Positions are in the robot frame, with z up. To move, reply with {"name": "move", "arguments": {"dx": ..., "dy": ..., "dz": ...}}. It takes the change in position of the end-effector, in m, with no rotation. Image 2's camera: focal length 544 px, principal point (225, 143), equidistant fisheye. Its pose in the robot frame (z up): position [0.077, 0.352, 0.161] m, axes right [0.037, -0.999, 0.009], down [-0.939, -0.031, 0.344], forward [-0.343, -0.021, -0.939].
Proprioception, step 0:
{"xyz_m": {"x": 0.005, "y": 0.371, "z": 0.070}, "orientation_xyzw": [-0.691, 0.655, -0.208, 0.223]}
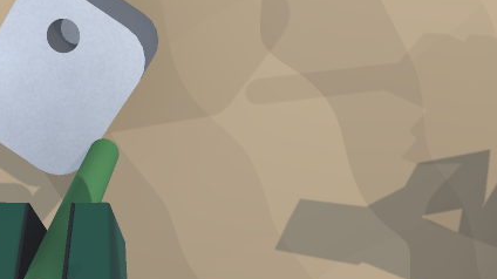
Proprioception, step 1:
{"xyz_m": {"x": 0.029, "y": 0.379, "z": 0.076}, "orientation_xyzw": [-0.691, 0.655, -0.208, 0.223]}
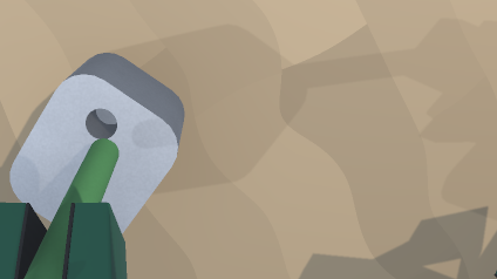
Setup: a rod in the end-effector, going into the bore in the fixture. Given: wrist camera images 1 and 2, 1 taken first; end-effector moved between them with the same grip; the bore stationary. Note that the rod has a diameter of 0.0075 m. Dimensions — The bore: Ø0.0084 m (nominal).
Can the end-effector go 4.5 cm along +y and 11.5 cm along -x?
{"name": "move", "arguments": {"dx": -0.115, "dy": 0.045, "dz": 0.000}}

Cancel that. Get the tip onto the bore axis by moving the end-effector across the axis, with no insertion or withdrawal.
{"name": "move", "arguments": {"dx": 0.005, "dy": 0.002, "dz": 0.000}}
